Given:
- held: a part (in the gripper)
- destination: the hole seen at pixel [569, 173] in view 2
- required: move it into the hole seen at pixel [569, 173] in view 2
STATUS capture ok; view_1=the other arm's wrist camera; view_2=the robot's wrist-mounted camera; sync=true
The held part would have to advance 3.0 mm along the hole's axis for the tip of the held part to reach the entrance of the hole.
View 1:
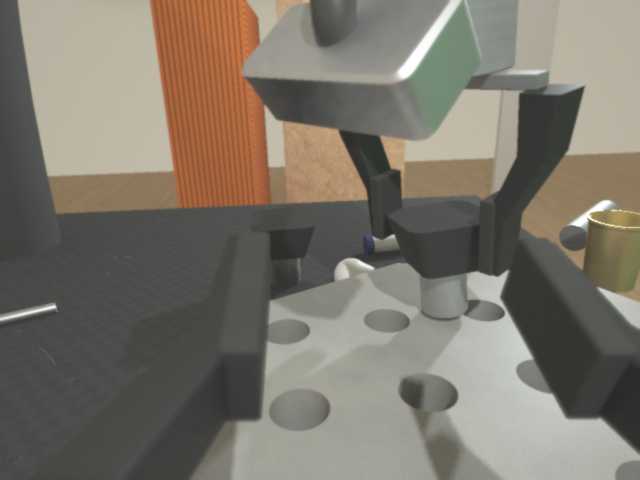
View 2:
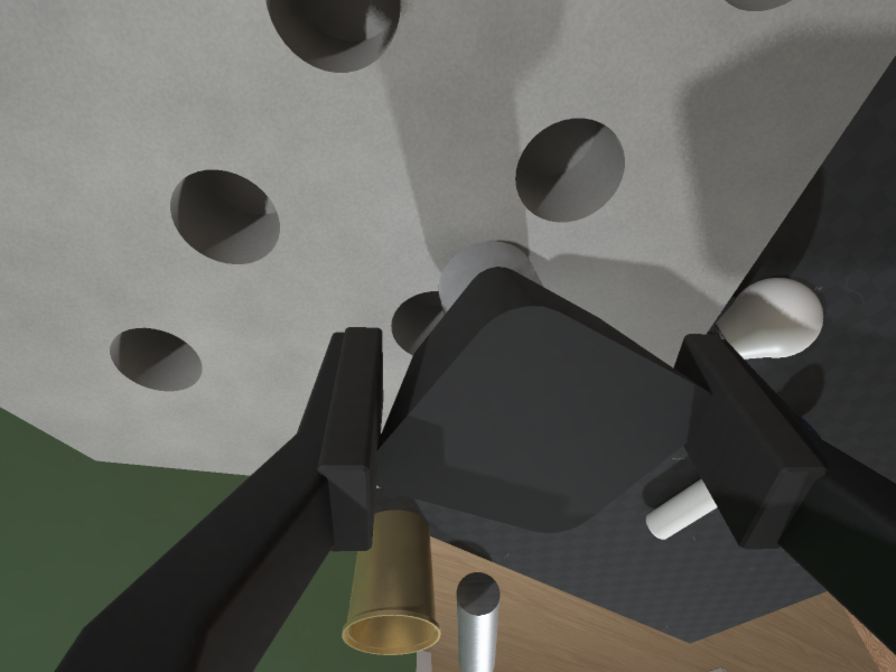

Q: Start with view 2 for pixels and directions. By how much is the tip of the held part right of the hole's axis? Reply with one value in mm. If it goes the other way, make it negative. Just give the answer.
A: -26.1

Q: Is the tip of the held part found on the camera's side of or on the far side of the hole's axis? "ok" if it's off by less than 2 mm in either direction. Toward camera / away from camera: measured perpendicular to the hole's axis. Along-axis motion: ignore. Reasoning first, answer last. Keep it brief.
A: View 2: tip at x=485, y=281, hole at x=569, y=173
View 1: tip at x=444, y=308, hole at x=386, y=320
Let g be the gap along the axis, d the offset away from view 2's camera, and s the offset to the right in view 2
s ≈ -26.1 mm
In view 2 it looks 13.5 mm out along the axis: 0.47 g + 0.87 d + 0.19 s = 13.5
In view 1 it looks 7.8 mm out along the axis: 0.86 g + 0.48 d + 0.16 s = 7.8
Solving: g = 3.0 mm, d = 19.6 mm
Answer: Far side

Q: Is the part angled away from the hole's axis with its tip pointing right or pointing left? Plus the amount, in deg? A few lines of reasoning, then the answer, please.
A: Tip at x=485, y=281
50 mm back along its center line: x=540, y=431
If it were straight, that would be at x=510, y=436
The difference has a component of 30.4 px right
At about 5.41 px/mm, that's 30.4 / 5.41 = 5.6 mm
Its rear end leans asin(5.6 / 50) = 6° that way, so its tip points left
Answer: 6 degrees left

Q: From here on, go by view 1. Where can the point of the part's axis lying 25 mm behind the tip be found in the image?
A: x=442, y=265

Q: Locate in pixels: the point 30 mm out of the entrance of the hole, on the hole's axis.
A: x=387, y=269

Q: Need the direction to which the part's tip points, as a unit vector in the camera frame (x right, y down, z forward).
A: [0.12, 0.95, 0.28]

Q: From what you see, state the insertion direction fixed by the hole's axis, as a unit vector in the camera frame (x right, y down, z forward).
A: [0.03, 0.94, 0.35]

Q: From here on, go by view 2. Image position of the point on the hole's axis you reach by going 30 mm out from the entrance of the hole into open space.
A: x=603, y=241

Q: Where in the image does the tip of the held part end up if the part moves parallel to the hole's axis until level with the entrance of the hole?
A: x=484, y=275

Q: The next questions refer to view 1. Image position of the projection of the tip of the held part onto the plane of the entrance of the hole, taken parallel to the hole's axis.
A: x=444, y=313

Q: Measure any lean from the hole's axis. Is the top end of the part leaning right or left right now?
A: Left

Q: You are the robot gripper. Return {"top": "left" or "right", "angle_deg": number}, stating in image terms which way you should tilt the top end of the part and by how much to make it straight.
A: {"top": "right", "angle_deg": 6}

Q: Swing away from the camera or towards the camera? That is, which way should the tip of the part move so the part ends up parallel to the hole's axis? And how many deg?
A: 3 degrees away

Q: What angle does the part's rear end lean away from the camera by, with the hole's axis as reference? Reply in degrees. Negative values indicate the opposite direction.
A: 3

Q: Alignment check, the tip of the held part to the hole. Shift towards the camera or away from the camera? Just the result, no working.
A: Towards

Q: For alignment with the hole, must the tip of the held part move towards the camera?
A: Yes
